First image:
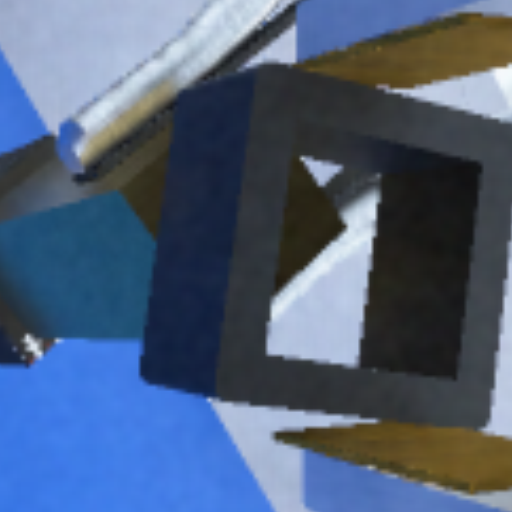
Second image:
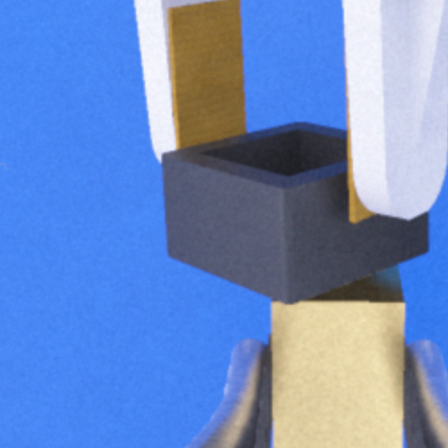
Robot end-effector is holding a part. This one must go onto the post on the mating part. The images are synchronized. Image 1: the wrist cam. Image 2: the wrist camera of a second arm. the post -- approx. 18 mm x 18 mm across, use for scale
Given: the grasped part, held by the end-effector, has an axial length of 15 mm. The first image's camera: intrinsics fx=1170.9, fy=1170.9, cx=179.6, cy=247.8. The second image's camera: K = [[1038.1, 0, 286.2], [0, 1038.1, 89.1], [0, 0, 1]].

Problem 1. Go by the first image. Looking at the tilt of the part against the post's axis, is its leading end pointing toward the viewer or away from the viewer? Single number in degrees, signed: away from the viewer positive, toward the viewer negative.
1.4
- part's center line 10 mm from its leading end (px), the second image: (294, 186)
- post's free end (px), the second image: (337, 275)
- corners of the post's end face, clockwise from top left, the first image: (117, 189), (249, 81), (348, 227), (227, 341)
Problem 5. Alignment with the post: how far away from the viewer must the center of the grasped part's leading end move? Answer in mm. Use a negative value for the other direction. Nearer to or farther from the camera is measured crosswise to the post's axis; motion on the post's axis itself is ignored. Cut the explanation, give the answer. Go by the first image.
-2.6
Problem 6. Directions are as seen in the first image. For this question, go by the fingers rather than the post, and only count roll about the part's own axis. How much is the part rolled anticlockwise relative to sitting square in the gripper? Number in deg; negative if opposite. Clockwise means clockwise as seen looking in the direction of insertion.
-9.6
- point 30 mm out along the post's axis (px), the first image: (436, 170)
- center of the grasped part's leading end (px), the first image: (286, 255)
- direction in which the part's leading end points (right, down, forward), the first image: [-0.43, 0.01, 0.90]
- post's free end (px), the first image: (238, 209)
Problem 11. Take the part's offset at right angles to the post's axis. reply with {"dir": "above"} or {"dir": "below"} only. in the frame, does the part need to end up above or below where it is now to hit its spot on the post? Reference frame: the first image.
{"dir": "above"}
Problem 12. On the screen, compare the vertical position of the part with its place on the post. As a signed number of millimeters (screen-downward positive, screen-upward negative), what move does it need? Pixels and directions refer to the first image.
-5.0 mm
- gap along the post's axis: 3.1 mm
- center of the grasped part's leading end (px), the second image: (297, 254)
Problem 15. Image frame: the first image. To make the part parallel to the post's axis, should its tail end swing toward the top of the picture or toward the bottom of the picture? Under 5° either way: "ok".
ok
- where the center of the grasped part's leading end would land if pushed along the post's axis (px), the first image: (269, 257)
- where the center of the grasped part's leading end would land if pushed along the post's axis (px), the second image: (297, 274)
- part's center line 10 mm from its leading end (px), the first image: (344, 254)
